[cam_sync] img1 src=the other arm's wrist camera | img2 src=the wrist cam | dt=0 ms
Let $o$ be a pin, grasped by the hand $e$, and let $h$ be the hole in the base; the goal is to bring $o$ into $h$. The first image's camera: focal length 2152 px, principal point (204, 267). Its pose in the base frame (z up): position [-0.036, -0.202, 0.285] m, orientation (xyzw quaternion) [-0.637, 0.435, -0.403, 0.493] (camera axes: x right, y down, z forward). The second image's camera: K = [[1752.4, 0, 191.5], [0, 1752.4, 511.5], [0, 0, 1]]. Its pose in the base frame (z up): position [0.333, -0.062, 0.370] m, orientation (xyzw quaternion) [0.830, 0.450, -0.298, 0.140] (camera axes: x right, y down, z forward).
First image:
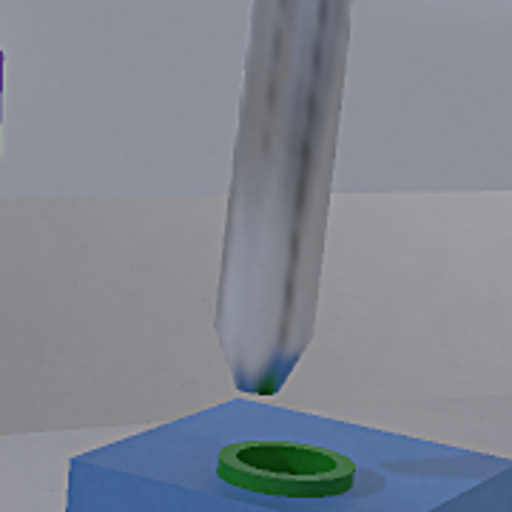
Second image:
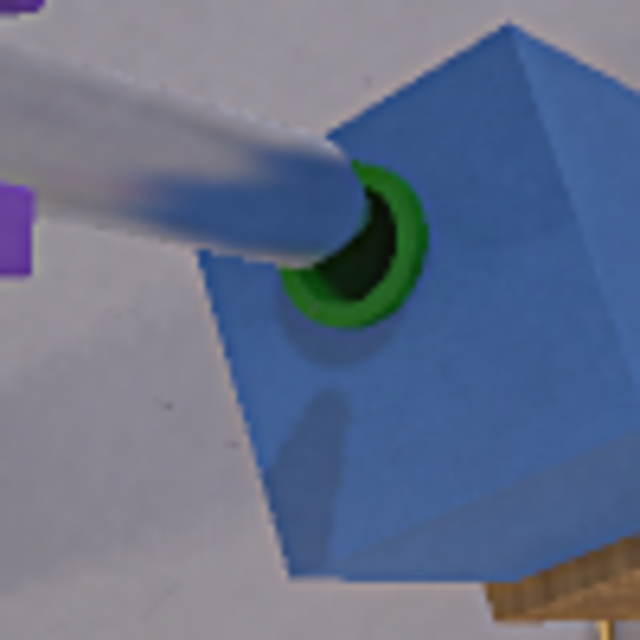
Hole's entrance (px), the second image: (344, 244)
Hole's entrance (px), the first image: (286, 459)
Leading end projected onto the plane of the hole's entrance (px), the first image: (251, 449)
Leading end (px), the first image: (256, 389)
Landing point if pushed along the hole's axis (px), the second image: (388, 225)
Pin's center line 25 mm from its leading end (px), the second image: (202, 176)
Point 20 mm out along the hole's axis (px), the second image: (239, 214)

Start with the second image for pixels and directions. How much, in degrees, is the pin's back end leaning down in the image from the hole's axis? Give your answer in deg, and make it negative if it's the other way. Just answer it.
2
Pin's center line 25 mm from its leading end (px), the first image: (277, 211)
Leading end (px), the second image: (345, 212)

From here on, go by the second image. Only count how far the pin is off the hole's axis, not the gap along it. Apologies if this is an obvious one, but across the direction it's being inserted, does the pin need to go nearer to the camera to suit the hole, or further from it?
further

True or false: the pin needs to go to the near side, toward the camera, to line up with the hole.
False
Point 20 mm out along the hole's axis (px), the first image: (300, 318)

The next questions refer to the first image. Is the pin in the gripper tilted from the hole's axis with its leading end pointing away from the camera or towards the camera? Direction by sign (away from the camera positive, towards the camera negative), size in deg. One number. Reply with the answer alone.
-1
